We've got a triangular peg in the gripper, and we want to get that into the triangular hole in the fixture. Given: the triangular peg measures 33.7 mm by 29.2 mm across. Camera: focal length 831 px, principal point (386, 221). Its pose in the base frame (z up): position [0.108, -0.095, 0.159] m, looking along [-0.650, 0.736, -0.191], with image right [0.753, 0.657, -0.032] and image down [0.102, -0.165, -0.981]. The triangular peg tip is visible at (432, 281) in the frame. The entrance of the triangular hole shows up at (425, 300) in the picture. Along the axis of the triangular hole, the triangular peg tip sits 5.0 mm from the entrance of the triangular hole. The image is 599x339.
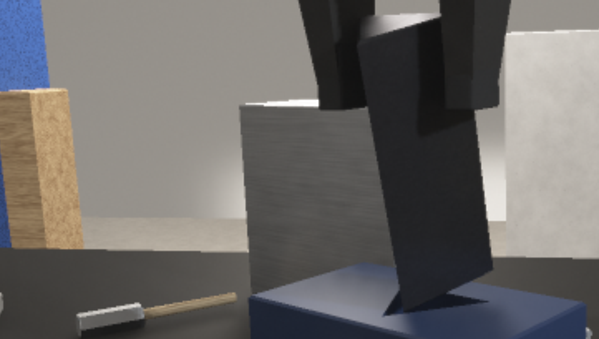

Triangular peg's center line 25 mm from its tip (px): (421, 210)
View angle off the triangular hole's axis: 73°
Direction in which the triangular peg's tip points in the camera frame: [0.16, 0.89, 0.42]
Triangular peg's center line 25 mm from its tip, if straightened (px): (430, 203)
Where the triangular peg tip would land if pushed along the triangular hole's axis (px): (432, 297)
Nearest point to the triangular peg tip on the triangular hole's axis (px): (424, 284)
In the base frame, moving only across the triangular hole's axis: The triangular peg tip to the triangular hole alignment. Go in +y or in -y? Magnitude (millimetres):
-y, 4.1 mm
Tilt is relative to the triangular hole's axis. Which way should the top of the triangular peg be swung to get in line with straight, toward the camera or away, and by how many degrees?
Away from the camera, 14°
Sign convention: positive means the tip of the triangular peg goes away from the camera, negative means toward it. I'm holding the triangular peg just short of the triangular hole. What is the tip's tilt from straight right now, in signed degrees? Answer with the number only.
14
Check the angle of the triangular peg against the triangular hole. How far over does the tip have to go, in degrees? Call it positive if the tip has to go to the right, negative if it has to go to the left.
-7°
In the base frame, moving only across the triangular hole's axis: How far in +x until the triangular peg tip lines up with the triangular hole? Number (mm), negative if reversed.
0.2
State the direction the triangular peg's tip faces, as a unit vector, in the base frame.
[-0.06, 0.27, -0.96]
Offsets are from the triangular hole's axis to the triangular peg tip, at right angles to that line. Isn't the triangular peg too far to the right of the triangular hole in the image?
Yes
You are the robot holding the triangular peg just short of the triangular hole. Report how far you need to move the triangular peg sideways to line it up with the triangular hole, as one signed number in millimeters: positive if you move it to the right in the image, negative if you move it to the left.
-2.4 mm
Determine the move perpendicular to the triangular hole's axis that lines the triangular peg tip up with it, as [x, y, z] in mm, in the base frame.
[0.2, -4.1, 0.0]
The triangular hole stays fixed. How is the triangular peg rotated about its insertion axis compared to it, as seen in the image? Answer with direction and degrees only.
counterclockwise 11 degrees
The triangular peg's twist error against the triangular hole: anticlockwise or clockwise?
The twist error is anticlockwise.
